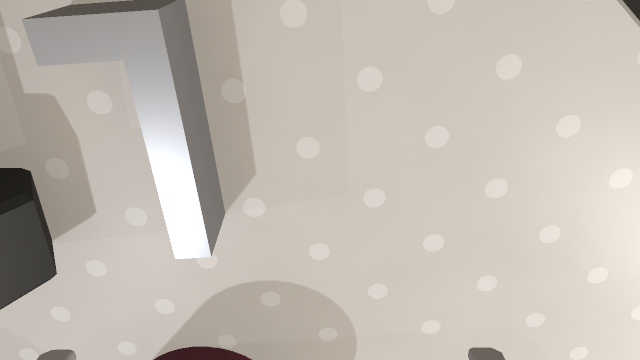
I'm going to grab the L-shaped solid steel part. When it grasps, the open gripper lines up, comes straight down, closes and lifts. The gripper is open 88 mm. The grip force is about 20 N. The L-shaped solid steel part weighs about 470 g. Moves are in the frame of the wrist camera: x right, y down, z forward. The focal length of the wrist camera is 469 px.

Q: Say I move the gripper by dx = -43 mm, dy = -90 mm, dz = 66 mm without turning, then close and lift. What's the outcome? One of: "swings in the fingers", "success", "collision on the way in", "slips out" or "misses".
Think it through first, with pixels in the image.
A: Open fingertips: (52, 41) and (294, 41)
Their height above the table: 11 mm
Way in: clear.
The fingers overlap it by 22 mm from their tips.
Width at the pads: 43 mm
Once gripped, the pads press on it head-on.
Weight: about 470 g
Center of mass: (161, 111), 26 mm horizontally from the middle of where it's gripped
The pads can hold that.
Answer: success
